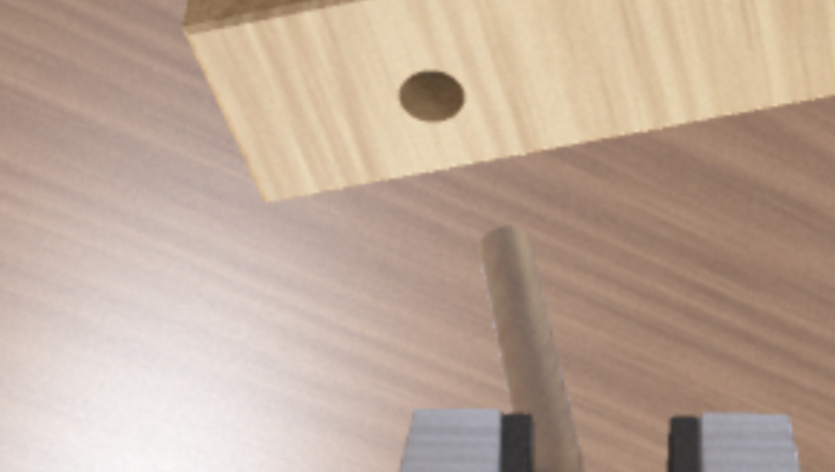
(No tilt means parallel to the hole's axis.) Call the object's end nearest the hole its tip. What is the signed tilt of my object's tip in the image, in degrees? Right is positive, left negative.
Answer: -9°

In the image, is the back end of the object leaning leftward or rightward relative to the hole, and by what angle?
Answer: Rightward, 9°

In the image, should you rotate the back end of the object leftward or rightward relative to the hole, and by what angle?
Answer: Leftward, 9°

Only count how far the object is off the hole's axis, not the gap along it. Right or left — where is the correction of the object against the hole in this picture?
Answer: Left

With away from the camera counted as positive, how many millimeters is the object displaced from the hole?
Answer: -2 mm
